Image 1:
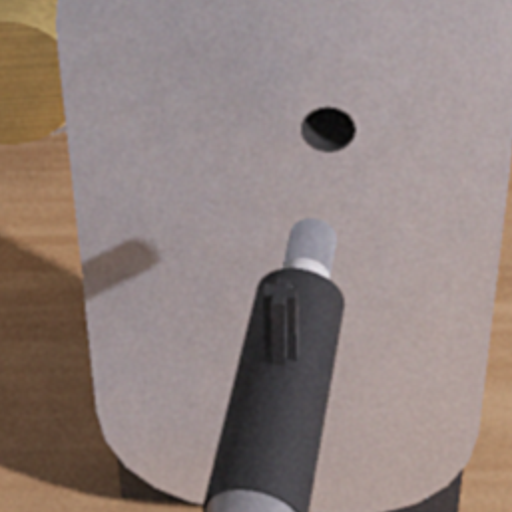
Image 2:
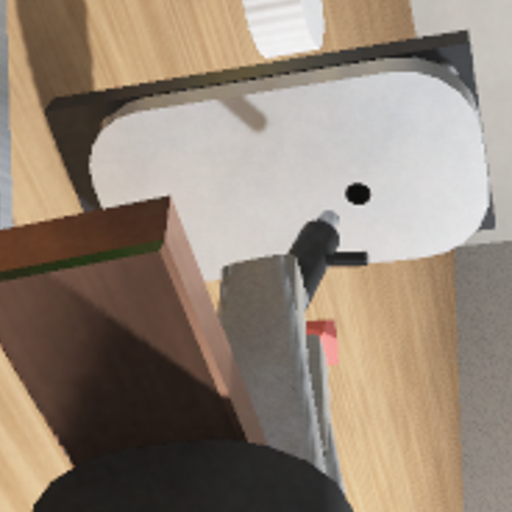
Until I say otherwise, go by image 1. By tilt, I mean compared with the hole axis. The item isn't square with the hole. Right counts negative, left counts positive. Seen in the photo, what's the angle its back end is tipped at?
7°
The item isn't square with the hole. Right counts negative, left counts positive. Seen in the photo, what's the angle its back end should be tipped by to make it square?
-7°
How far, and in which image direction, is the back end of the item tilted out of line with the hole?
7° to the left
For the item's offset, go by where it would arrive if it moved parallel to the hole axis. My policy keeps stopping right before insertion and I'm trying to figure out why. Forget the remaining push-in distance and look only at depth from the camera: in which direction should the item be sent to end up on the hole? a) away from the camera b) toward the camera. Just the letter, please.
b
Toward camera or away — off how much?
4.5 mm away from the camera.
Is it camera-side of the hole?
No.
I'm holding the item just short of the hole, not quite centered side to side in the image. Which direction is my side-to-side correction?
Rightward.
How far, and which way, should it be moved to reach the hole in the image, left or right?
0.9 mm right
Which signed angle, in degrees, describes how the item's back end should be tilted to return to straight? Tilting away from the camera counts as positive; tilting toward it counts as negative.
-7°
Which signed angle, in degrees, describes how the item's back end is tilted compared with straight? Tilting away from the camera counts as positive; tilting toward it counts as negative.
+7°
